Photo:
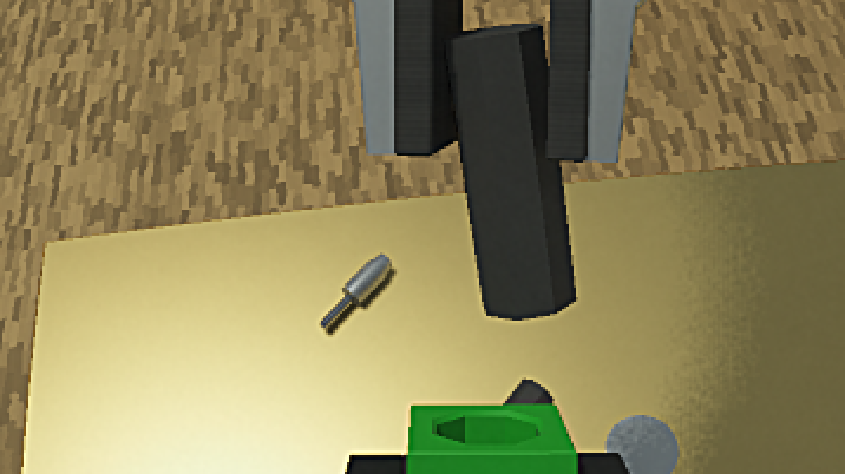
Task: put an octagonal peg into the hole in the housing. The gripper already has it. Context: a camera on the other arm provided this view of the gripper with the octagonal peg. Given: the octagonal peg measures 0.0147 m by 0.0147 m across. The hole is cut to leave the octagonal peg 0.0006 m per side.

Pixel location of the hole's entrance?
[487, 426]
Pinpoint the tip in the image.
[528, 301]
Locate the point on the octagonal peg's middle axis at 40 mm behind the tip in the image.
[494, 55]
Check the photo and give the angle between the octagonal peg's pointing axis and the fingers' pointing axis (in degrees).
11 deg
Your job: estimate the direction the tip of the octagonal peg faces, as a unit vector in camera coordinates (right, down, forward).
[0.16, 0.92, 0.36]
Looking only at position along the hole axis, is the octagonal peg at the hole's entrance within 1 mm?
No
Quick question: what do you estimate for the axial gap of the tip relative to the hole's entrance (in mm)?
18.1 mm
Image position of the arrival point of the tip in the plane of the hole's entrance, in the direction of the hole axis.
[526, 408]
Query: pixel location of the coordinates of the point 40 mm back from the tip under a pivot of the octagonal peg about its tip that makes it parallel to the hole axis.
[531, 51]
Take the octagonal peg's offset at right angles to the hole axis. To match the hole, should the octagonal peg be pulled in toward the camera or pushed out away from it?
Pulled in
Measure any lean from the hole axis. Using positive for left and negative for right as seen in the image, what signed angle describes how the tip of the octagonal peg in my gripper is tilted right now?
-8°
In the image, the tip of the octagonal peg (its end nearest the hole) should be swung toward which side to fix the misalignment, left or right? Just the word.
left
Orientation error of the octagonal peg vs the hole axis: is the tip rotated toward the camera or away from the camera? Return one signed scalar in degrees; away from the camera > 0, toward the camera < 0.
+11
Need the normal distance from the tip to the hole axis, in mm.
11.6 mm
